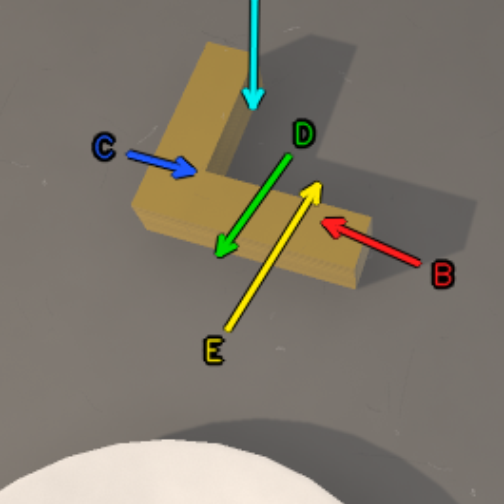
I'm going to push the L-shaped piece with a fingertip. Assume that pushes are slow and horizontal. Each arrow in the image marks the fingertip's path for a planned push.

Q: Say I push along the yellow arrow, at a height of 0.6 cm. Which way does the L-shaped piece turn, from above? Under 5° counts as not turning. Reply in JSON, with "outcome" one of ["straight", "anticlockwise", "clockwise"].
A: {"outcome": "anticlockwise"}
